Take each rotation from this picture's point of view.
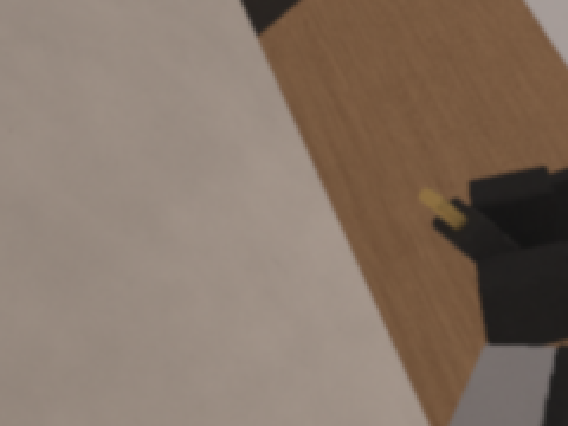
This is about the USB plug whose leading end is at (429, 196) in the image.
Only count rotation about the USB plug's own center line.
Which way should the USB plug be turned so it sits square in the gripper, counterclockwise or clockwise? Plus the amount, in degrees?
Clockwise, 26°
